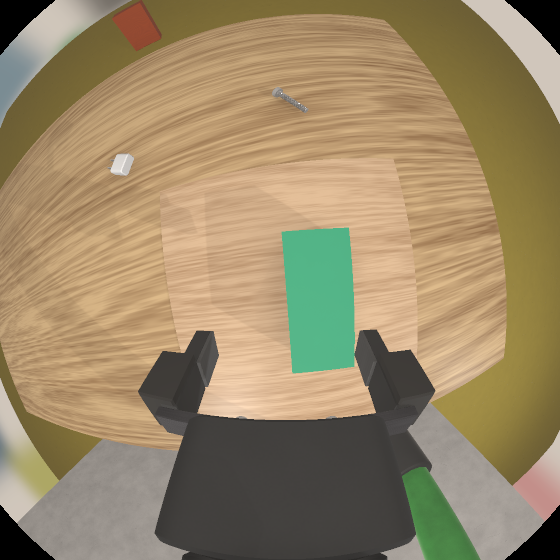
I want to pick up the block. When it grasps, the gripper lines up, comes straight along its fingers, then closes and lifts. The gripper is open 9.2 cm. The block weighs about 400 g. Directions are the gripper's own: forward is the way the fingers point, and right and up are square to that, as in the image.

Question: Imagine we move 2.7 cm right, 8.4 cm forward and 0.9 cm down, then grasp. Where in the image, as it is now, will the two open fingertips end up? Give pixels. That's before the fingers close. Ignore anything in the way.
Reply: (266, 296) and (358, 295)

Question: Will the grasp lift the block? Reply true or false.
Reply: true
